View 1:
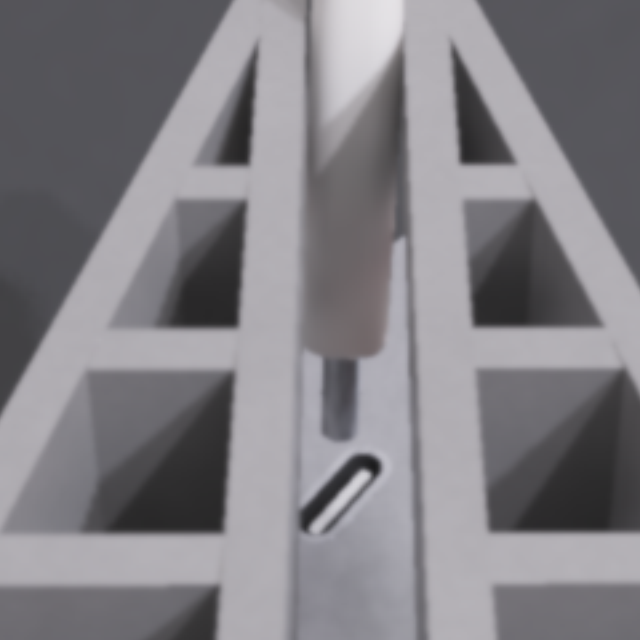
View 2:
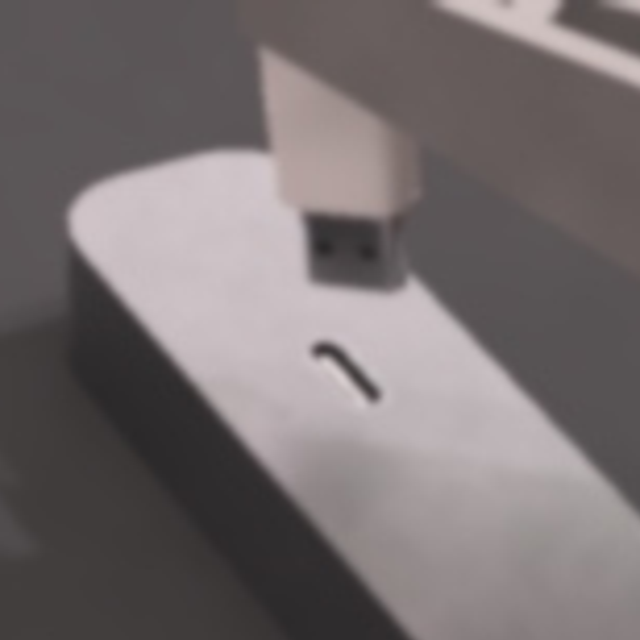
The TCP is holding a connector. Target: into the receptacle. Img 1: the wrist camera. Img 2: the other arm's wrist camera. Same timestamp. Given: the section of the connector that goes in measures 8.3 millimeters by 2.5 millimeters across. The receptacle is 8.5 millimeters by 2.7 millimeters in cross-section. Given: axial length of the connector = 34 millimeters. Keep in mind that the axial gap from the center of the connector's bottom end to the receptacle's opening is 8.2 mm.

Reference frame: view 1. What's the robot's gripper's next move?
Tilt the connector's top 2.6 deg to the left and 13.8 deg nearer to the camera, pivoting on its tip. Roll it 34.6 deg clockwise, as seen from its top. Then slide it straight in.
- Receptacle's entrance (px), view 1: [340, 493]
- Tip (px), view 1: [339, 410]
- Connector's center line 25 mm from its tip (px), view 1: [354, 69]
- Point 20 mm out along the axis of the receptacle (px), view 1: [337, 280]
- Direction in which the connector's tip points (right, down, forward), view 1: [-0.04, 0.93, 0.38]
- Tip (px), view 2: [357, 283]
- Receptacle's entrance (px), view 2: [346, 373]
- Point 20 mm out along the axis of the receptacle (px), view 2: [375, 146]
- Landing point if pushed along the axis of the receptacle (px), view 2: [345, 372]
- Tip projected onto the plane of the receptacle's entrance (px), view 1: [340, 493]
